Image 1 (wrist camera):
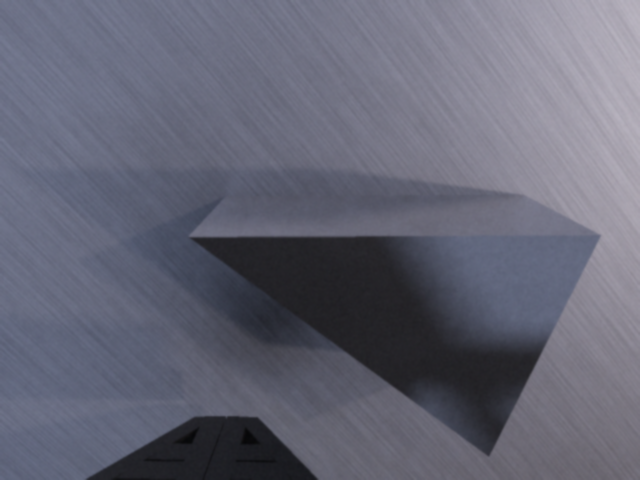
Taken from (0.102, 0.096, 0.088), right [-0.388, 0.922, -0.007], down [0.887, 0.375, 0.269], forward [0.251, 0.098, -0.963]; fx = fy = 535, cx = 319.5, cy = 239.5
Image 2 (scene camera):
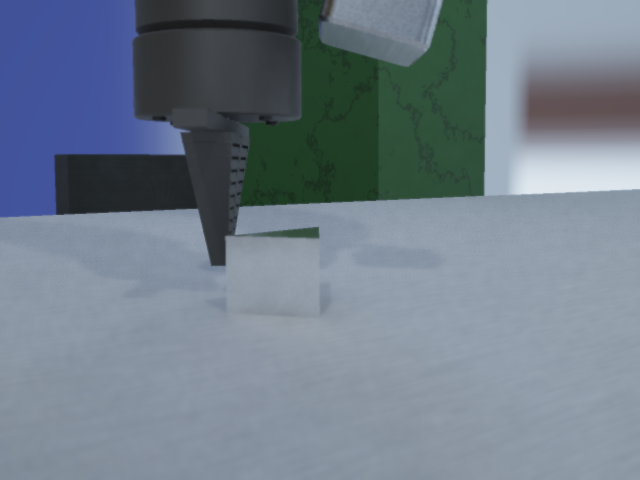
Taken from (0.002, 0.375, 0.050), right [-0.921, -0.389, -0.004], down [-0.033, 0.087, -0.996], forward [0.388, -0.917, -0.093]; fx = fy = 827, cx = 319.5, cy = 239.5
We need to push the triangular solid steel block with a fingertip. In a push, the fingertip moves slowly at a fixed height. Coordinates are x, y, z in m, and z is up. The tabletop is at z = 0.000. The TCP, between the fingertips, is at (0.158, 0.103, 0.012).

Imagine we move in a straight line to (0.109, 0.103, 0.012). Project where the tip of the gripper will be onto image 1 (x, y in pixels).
(349, 158)

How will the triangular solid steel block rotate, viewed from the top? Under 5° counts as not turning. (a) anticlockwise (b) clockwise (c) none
b

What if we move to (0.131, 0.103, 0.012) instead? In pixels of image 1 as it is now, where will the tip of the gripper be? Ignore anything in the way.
(288, 290)
